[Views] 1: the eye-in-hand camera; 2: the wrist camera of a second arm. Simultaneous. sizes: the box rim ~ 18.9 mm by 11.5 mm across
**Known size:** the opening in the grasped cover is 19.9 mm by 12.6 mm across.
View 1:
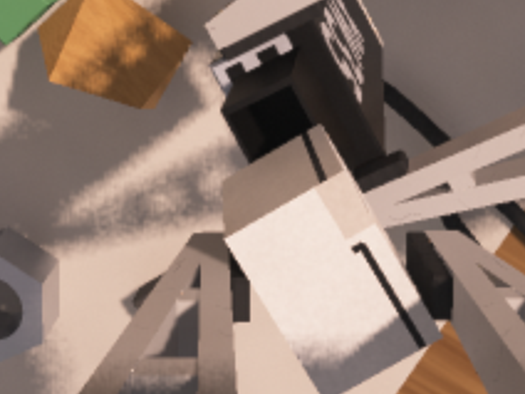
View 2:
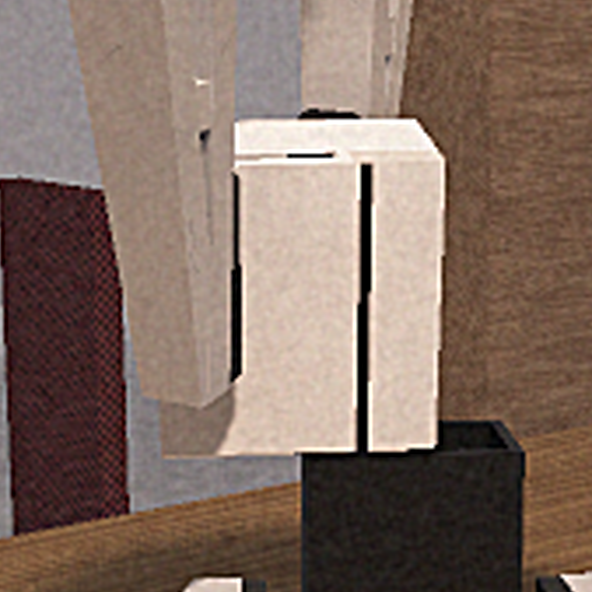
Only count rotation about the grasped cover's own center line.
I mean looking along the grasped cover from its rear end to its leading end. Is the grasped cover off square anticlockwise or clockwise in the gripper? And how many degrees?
30 degrees anticlockwise

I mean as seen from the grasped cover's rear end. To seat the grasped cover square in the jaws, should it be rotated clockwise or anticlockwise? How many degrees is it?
30 degrees clockwise

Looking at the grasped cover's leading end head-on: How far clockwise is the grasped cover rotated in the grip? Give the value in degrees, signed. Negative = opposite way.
30

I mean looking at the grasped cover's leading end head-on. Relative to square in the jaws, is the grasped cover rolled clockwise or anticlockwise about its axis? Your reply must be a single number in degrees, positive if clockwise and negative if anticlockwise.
30
